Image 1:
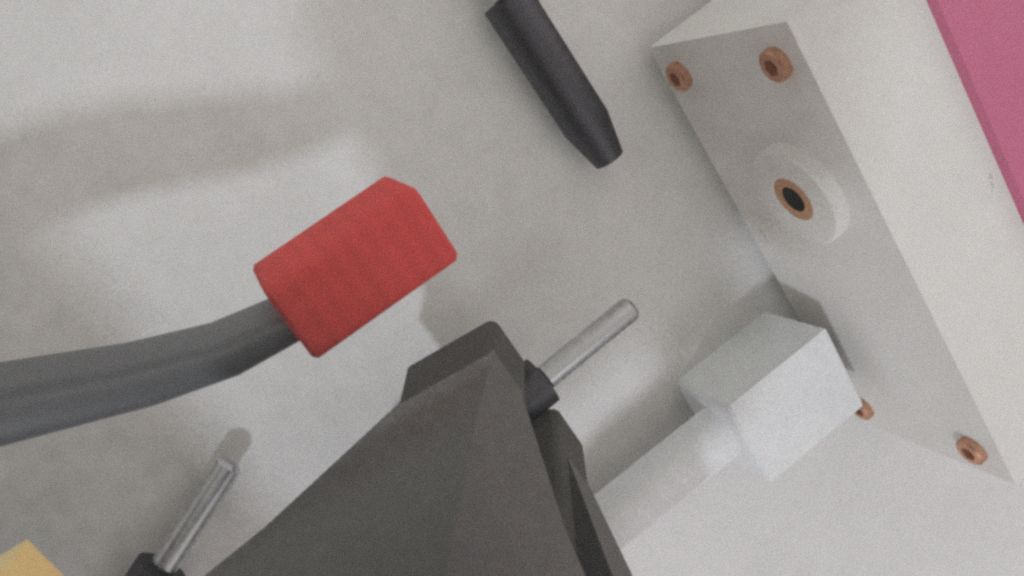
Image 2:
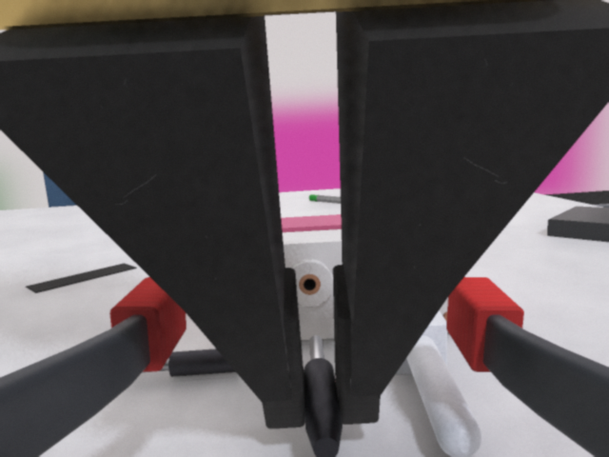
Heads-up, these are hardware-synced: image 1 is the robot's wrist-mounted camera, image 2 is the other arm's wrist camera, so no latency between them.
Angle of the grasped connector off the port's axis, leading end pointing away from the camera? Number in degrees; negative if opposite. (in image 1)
-2
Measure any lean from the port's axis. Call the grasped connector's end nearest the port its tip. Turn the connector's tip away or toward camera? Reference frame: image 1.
away
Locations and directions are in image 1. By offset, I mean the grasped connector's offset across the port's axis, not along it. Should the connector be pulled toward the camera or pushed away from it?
pulled
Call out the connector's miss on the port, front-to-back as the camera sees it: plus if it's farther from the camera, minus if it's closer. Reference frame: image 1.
+8.2 mm
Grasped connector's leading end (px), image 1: (632, 306)
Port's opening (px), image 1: (793, 199)
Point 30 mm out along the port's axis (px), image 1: (645, 320)
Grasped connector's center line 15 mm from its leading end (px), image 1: (558, 367)
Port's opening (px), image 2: (309, 284)
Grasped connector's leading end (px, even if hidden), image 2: (315, 340)
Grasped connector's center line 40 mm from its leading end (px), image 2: (323, 424)
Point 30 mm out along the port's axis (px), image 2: (311, 316)
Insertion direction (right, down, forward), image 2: [-0.02, -0.20, 0.98]
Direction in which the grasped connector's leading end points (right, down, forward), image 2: [-0.03, -0.22, 0.97]
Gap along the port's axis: 27.6 mm
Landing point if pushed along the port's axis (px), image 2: (313, 307)
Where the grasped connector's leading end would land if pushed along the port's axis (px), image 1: (762, 201)
